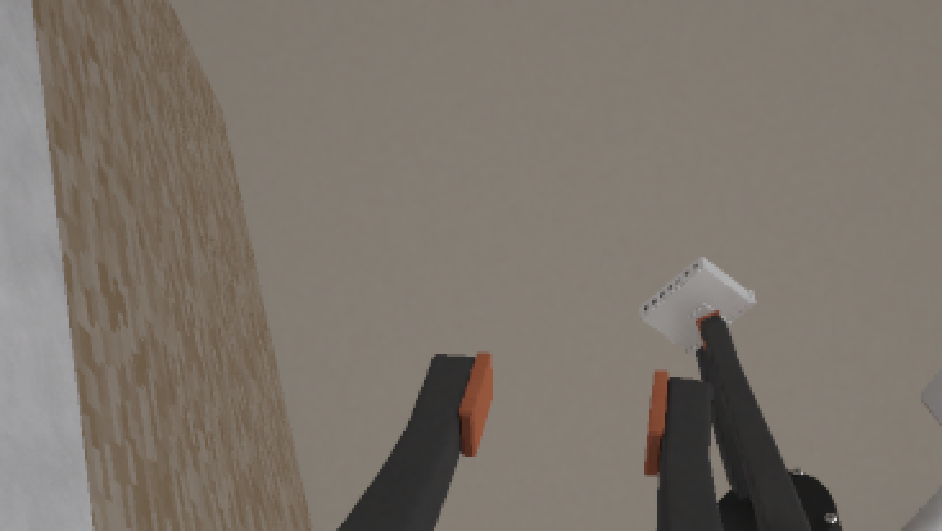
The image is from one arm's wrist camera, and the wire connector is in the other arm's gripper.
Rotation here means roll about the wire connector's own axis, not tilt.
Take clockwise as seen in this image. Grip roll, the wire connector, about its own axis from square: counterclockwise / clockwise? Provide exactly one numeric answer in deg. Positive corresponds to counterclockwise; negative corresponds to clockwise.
-17
